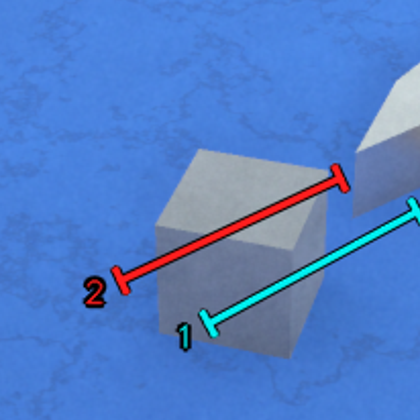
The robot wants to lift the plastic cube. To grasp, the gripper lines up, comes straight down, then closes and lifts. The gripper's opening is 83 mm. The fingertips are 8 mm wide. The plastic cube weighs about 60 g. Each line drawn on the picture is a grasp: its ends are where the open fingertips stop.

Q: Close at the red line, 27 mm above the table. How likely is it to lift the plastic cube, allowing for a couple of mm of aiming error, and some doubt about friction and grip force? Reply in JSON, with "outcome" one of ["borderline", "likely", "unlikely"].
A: {"outcome": "likely"}
